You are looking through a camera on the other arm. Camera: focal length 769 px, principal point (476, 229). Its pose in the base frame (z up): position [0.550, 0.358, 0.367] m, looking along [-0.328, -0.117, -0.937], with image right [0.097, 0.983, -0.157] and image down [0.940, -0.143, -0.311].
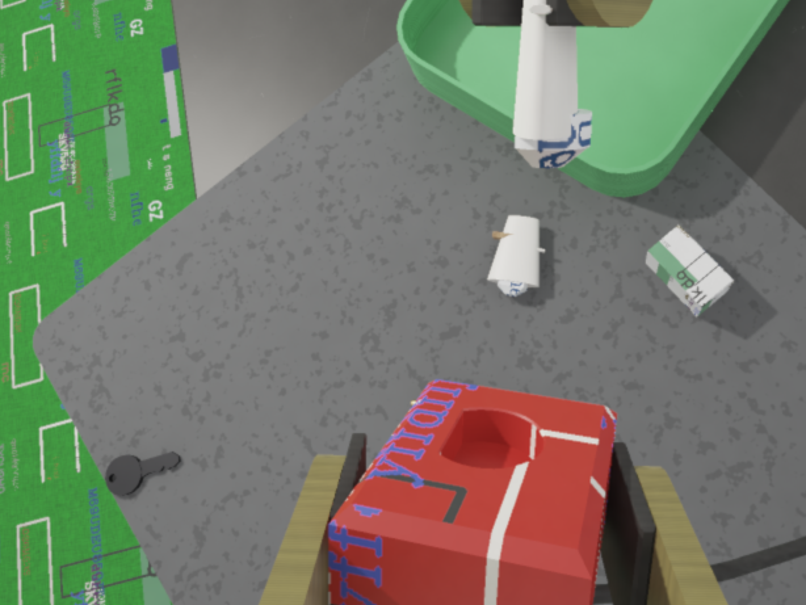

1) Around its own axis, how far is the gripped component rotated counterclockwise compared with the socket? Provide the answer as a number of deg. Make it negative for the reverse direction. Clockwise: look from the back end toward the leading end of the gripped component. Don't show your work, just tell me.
3

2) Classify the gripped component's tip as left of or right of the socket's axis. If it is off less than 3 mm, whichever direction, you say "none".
Right

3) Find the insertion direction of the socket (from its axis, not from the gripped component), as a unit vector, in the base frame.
[0.82, -0.22, -0.53]

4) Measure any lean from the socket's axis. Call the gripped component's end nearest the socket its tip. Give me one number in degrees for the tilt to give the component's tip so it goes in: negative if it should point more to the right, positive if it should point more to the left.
+2°

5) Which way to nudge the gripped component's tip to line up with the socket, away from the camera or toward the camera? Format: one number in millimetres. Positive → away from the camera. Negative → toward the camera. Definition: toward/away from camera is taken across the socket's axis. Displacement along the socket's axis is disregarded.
-26

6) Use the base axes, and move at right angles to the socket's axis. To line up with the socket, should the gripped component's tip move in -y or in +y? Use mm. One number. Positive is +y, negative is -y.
-6

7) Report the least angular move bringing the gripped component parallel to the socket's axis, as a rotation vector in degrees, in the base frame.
[-1, 1, -2]
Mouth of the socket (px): (486, 435)
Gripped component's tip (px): (545, 165)
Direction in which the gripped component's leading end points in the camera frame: [-0.01, 0.97, 0.24]
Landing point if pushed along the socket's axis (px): (530, 363)
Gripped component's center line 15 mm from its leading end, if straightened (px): (552, 71)
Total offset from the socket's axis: 26 mm
